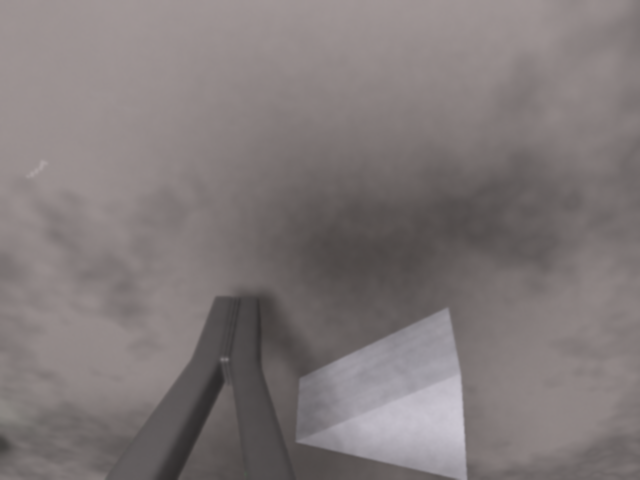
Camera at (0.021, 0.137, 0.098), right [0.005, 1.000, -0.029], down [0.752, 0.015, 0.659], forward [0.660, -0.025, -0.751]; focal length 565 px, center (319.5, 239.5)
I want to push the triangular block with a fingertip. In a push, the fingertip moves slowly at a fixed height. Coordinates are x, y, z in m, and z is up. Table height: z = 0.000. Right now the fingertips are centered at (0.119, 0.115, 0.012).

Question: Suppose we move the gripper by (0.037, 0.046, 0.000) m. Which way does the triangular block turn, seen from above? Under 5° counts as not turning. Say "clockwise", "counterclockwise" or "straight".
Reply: clockwise
